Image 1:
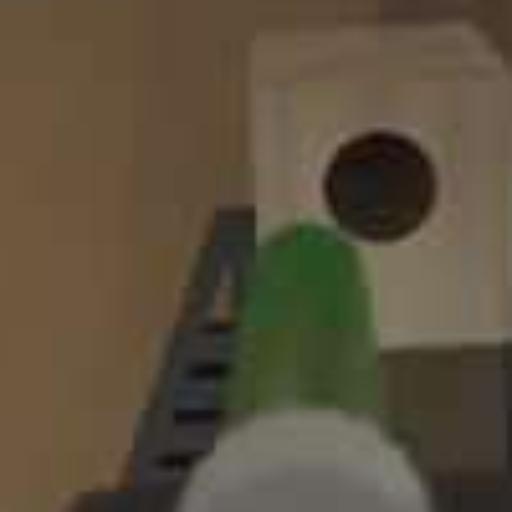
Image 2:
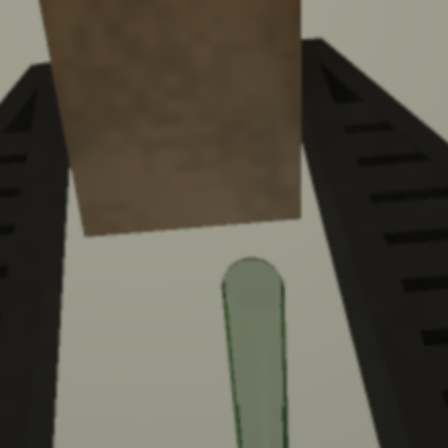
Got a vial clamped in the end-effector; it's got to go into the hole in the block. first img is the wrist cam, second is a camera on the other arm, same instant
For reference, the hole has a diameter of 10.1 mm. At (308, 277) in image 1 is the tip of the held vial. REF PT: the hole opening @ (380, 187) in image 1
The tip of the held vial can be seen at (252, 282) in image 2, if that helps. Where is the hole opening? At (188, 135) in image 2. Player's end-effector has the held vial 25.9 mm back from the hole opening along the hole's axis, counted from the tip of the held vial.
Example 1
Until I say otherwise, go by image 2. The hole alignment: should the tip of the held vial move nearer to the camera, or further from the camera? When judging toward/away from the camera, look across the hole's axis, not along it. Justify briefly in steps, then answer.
Leading end at (252, 282), hole at (188, 135)
Gap along the axis ≈ 25.9 mm
Pushed straight in, it lands at (246, 139)
Its miss has a component of 6.5 px nearer to the camera
Scale that way ≈ 5.63 px/mm
Offset = 6.5 / 5.63 = 1.2 mm
Answer: Further

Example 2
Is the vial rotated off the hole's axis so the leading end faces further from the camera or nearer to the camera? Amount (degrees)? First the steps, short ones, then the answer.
Leading end at (252, 282)
30 mm back along its center line: (259, 398)
If it were straight, that would be at (258, 410)
The difference has a component of 12.3 px further from the camera
At about 6.3 px/mm, that's 12.3 / 6.3 = 2.0 mm
Its tail end leans asin(2.0 / 30) = 4° that way, so its leading end points nearer to the camera
Answer: Nearer, 4°
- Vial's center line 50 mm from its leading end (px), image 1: (306, 447)
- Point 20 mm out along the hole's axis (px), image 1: (394, 236)
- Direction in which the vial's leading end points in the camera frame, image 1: [0.03, -0.13, 0.99]
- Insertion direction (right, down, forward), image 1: [0.01, -0.20, 0.98]
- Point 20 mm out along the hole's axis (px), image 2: (198, 247)
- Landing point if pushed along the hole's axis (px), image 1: (302, 208)

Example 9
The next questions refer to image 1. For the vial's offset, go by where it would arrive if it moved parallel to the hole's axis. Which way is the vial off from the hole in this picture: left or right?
left

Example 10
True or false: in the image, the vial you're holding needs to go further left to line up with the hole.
False

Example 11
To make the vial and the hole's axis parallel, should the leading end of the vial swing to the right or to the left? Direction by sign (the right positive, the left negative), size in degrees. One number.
-1

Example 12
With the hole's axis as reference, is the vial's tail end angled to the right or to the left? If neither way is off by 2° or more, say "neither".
neither
